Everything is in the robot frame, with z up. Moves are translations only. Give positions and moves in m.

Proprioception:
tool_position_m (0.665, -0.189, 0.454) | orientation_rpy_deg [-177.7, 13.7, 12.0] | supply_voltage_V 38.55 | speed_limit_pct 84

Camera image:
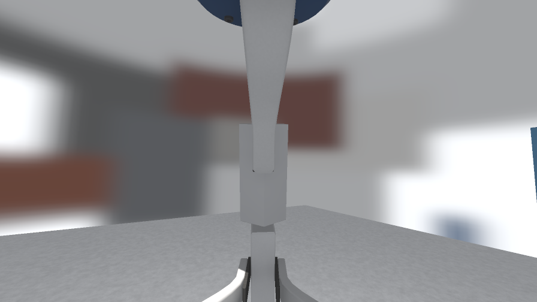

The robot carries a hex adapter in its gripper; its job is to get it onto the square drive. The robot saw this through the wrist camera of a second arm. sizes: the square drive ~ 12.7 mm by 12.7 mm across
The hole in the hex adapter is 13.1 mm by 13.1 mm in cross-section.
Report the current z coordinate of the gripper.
0.454
